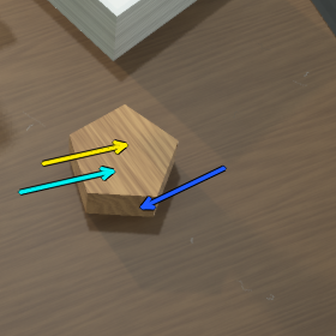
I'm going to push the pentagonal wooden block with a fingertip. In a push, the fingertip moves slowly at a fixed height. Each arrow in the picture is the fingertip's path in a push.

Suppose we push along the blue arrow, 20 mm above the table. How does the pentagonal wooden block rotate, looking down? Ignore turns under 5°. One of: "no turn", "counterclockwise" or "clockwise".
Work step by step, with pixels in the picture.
The push goes from (223, 168) to (142, 207).
In the picture, it goes mostly left.
The center of mass is at (122, 163). Projected to the push's height, it's at (122, 158).
The push's line passes below the center of mass.
Pushing left, below the center of mass, turns it clockwise.
Answer: clockwise
